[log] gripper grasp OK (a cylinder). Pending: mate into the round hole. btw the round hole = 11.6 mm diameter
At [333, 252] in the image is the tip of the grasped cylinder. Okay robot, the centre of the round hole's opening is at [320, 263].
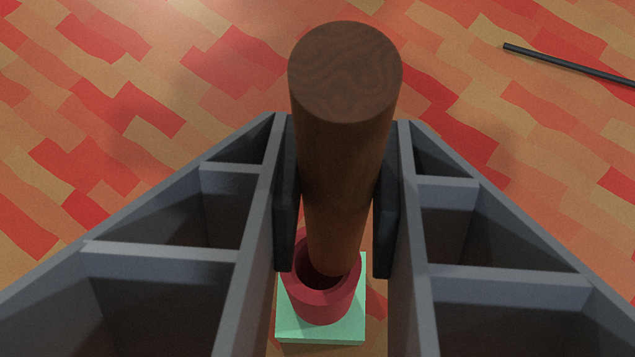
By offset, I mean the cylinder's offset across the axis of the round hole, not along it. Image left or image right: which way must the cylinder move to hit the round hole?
Image left

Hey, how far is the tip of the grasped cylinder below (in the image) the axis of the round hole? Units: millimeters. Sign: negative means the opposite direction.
-2

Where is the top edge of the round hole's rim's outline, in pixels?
[320, 238]

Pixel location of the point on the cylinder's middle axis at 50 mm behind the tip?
[338, 179]

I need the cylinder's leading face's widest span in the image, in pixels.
49 px

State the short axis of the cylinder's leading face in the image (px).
48 px

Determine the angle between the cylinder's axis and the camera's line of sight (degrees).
12 deg

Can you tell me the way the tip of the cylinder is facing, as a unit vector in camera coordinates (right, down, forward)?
[0.01, 0.33, 0.95]

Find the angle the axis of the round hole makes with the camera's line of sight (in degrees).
11 deg

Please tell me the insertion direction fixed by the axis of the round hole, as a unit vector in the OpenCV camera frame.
[0.01, 0.33, 0.95]

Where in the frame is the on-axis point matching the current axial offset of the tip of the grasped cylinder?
[320, 261]

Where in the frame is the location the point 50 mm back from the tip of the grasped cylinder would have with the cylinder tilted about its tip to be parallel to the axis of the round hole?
[338, 179]

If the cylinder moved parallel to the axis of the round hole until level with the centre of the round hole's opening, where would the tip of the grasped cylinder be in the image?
[333, 253]
